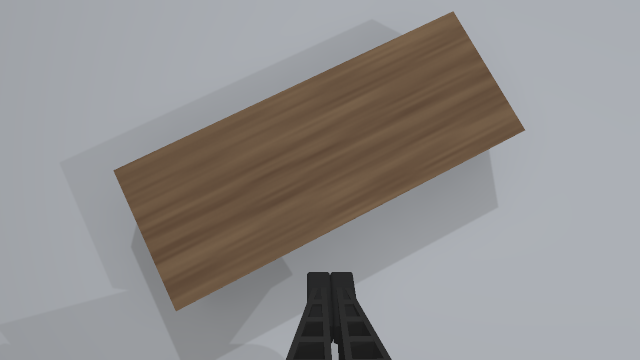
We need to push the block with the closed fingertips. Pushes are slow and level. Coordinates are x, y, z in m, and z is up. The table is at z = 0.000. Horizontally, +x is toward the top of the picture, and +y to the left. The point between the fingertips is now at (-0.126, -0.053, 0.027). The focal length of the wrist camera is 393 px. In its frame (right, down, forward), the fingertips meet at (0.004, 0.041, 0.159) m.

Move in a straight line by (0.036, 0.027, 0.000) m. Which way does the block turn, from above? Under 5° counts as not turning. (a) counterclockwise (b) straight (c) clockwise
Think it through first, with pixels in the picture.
The push goes from (329, 280) to (263, 191).
In the picture, it goes mostly up.
The center of mass is at (323, 158). Projected to the push's height, it's at (324, 153).
The push's line passes left of the center of mass.
Pushing up, left of the center of mass, turns it clockwise.
Answer: c

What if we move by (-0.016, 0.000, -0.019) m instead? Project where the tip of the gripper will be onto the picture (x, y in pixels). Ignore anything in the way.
(327, 313)

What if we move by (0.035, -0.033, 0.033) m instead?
(431, 183)

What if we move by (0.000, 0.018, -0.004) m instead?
(285, 279)

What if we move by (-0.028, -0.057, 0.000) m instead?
(472, 352)
